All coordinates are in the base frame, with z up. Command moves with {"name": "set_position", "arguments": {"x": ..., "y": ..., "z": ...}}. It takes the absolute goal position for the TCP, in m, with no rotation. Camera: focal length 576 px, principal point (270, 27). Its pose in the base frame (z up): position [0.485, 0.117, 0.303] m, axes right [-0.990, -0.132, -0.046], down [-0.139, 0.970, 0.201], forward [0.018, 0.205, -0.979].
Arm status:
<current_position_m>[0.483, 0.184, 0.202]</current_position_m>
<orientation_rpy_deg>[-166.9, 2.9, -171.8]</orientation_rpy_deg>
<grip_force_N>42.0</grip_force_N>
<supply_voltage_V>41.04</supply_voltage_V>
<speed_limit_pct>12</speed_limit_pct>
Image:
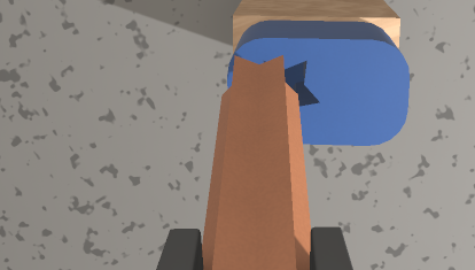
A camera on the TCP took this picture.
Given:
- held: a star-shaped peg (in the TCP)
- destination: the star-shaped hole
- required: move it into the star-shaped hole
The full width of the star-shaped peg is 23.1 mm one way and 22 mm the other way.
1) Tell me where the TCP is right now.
[0.483, 0.184, 0.202]
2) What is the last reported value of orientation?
[-166.9, 2.9, -171.8]
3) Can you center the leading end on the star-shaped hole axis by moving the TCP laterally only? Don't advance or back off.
{"name": "set_position", "arguments": {"x": 0.475, "y": 0.188, "z": 0.202}}
